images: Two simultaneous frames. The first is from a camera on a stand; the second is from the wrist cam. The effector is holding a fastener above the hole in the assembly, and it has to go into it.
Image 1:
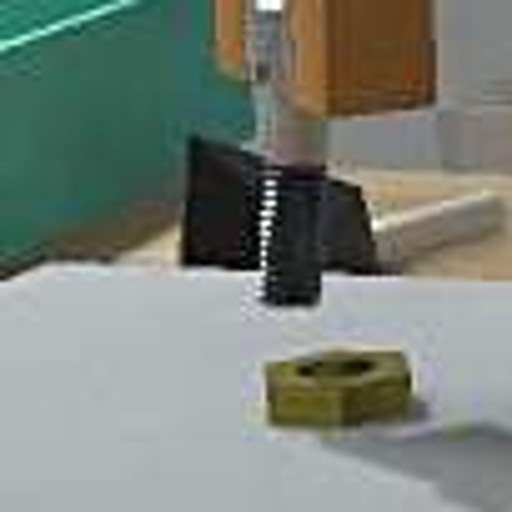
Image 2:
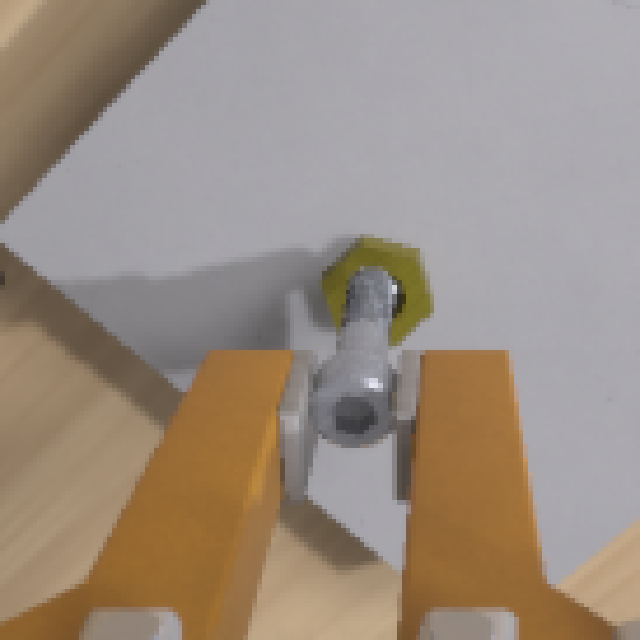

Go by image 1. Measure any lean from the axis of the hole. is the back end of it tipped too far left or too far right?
right
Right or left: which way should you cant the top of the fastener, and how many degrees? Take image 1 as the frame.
Left, 4.9 degrees
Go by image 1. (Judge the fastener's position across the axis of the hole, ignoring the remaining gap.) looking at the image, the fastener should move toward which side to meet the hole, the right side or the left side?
the right side
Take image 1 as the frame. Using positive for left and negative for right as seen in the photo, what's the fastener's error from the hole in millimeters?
+4 mm
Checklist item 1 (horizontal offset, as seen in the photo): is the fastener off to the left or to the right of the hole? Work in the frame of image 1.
Left
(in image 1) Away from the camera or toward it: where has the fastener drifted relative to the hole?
Toward it
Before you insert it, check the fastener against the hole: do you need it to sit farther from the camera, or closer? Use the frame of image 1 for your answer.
Farther
